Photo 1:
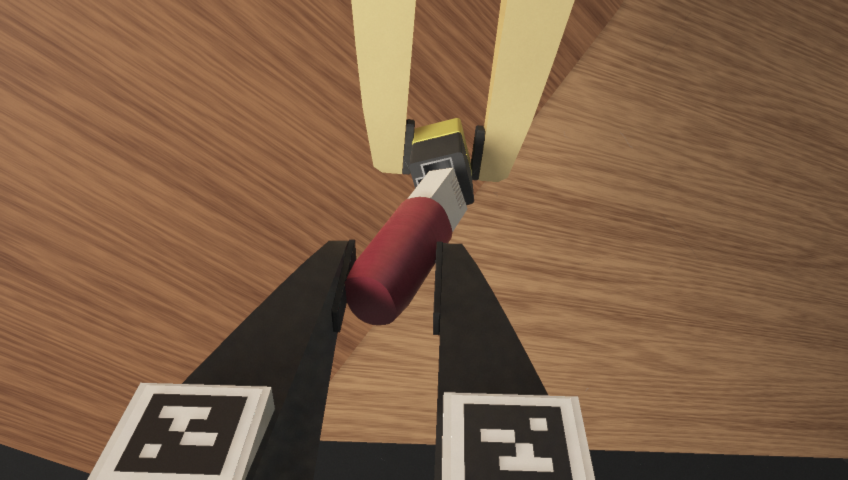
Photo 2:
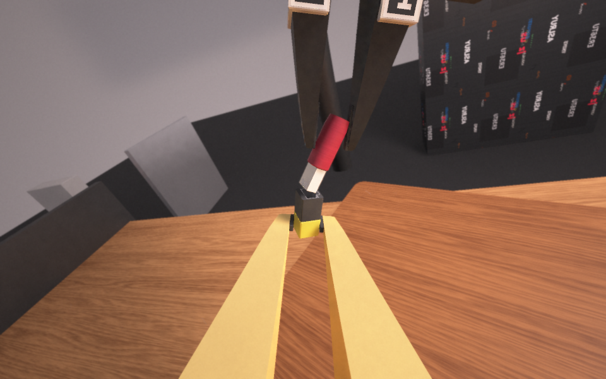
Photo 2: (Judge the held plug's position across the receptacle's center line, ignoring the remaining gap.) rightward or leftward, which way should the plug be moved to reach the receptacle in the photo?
rightward

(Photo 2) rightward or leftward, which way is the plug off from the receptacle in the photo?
leftward

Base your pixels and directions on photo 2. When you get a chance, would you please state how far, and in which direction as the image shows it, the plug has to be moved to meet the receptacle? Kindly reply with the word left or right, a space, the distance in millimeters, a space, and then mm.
right 2 mm

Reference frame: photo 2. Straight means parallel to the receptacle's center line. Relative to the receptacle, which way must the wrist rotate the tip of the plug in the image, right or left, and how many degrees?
Right, 19 degrees

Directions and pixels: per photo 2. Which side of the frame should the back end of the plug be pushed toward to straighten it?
Left

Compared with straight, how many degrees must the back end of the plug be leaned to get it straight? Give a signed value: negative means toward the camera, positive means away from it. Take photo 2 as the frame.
-12°
